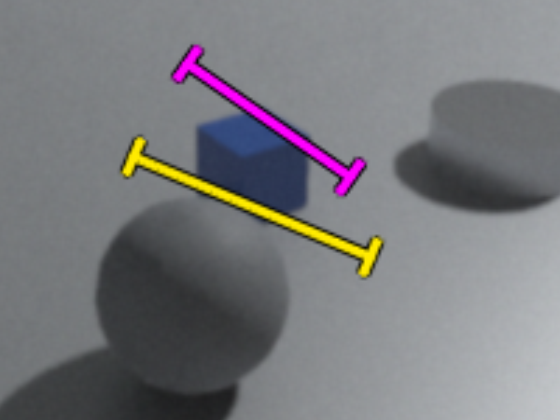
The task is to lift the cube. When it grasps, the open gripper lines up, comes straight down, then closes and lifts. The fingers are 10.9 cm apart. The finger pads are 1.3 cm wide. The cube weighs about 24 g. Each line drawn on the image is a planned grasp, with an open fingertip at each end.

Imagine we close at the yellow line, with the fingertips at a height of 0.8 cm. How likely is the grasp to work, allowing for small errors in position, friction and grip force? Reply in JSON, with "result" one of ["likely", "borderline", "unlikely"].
{"result": "likely"}
